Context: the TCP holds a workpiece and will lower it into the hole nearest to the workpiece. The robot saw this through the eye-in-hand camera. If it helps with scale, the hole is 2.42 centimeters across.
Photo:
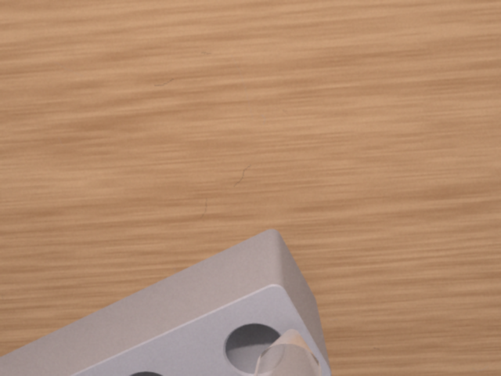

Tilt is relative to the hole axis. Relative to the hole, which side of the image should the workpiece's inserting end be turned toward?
Left
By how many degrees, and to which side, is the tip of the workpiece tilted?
7° to the right
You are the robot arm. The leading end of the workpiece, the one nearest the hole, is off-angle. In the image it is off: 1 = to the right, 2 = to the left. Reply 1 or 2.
1
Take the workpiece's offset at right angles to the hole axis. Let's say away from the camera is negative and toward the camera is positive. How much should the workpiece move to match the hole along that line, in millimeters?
-8.9 mm
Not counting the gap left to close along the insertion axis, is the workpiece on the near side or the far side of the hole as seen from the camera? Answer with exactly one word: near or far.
near
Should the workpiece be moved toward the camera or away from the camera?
away from the camera
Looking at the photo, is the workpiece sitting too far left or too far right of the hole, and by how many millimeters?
Too far right, 15.0 mm
